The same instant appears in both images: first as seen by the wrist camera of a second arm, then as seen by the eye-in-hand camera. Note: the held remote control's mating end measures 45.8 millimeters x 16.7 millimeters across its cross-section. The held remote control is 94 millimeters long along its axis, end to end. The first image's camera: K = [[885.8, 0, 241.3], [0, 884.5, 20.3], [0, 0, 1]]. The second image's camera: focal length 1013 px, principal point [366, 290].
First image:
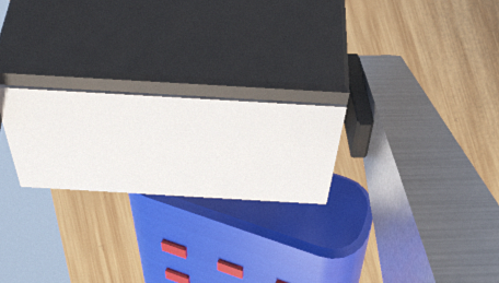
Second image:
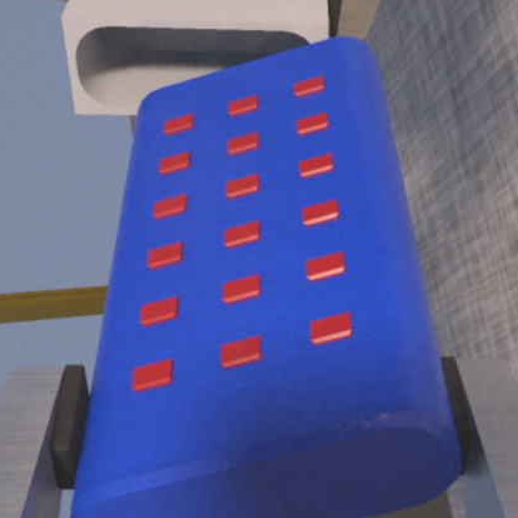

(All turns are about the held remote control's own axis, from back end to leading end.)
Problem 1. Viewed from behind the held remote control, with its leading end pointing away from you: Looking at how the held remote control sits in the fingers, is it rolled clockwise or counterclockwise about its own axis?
Counterclockwise
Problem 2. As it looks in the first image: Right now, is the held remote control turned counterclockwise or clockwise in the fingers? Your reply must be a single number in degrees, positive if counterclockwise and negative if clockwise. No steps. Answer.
-18
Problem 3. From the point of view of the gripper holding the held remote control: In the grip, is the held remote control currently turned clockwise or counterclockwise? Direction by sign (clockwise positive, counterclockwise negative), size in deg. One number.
-18
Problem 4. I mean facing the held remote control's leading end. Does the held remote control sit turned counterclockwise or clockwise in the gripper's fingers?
Clockwise
